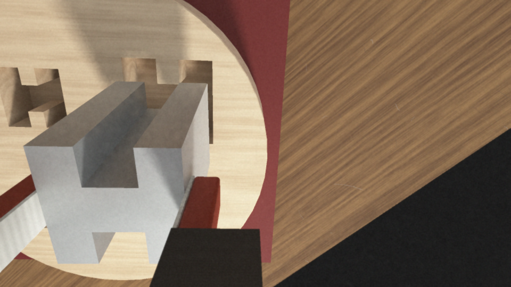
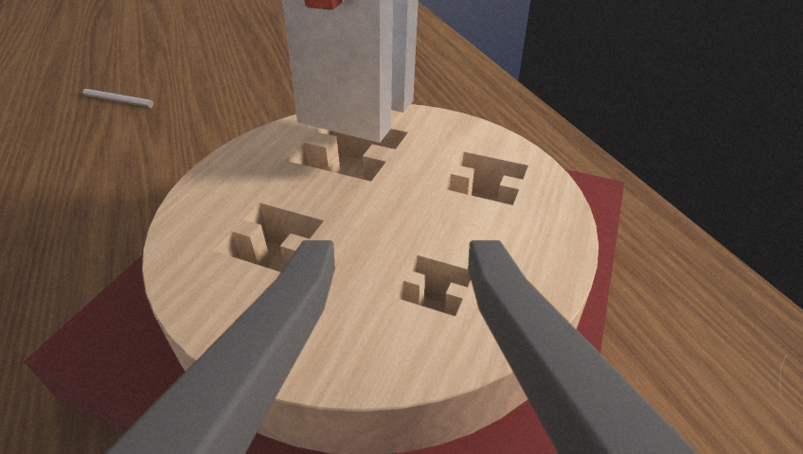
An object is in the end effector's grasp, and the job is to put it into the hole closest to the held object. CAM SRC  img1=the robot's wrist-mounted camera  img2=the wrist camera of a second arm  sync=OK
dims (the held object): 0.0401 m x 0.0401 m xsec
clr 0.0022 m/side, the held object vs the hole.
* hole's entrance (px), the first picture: [169, 103]
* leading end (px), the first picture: [165, 124]
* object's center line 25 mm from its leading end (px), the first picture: [152, 147]
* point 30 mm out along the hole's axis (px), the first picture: [154, 121]
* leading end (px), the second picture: [357, 111]
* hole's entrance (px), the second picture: [349, 145]
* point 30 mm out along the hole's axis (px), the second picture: [343, 89]
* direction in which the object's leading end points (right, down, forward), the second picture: [-0.03, 0.74, 0.67]
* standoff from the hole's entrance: 0.0189 m
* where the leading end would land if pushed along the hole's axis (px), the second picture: [360, 145]
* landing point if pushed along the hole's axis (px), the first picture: [174, 112]
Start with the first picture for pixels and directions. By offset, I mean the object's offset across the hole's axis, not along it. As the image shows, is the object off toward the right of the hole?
Yes
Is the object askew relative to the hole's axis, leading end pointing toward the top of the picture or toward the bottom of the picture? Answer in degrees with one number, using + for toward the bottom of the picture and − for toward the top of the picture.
-2
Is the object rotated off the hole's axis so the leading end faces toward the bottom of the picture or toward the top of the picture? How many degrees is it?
2 degrees up
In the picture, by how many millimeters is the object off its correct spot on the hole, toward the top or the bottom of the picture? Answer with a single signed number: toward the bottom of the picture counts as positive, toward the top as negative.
+5.0 mm
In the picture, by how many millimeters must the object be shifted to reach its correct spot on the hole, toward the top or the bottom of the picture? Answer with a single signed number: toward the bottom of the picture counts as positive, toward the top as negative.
-5.0 mm
